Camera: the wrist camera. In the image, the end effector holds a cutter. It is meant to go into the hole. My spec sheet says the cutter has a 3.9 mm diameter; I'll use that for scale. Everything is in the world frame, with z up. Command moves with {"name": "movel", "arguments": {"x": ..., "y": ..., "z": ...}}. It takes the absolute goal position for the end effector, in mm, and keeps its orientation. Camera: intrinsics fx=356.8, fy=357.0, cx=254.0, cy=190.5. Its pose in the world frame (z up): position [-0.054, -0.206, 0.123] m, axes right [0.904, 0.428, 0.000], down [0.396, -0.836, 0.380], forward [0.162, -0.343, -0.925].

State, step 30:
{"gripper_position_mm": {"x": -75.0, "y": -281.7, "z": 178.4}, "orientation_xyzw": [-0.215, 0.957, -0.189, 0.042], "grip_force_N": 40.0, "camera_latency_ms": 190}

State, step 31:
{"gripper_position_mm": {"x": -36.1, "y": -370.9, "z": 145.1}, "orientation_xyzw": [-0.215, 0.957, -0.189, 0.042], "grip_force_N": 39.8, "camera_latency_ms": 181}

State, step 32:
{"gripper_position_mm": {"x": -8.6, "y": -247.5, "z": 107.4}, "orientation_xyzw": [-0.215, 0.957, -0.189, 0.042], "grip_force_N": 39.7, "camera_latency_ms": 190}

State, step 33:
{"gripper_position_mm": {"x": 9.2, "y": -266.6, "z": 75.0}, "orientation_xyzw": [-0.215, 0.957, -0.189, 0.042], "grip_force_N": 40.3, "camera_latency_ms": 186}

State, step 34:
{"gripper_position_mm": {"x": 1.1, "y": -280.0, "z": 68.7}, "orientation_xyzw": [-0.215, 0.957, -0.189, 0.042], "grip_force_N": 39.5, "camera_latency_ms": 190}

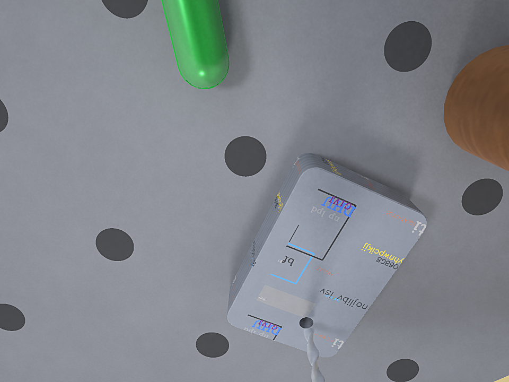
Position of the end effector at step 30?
{"x": -75.0, "y": -281.7, "z": 178.4}
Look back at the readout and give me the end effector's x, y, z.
{"x": 1.1, "y": -280.0, "z": 68.7}
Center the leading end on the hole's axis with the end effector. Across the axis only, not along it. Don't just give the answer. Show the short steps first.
Now at {"x": 1.1, "y": -280.0, "z": 68.7}
Move by {"x": -0.4, "y": -0.2, "z": 0.0}
x: 1.1 - 0.4 = 0.7
y: -280.0 - 0.2 = -280.2
z: 68.7 + 0.0 = 68.7
=> {"name": "movel", "arguments": {"x": 0.7, "y": -280.2, "z": 68.7}}
